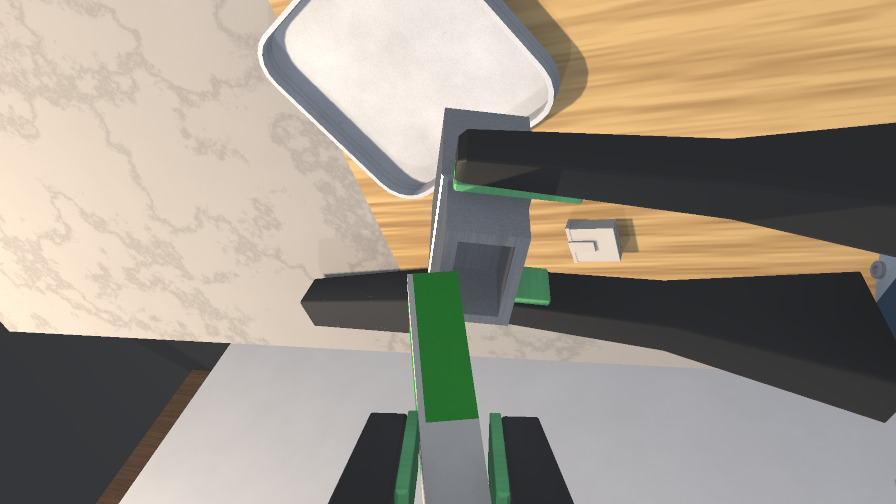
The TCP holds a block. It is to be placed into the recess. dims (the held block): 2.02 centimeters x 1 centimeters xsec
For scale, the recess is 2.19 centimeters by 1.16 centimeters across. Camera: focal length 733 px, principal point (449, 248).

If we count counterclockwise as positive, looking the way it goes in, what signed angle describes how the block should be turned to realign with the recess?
-6°
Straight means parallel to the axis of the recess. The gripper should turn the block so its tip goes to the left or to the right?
So the tip goes to the right.
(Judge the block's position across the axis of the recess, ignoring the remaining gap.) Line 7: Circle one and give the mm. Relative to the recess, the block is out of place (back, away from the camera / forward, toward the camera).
Back, away from the camera, 2.0 mm
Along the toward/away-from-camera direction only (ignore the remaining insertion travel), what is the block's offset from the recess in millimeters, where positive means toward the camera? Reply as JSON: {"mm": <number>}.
{"mm": -2.0}
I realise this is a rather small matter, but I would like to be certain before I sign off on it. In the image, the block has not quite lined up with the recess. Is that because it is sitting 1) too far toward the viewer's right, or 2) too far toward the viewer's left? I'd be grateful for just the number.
2
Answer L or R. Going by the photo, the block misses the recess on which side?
L
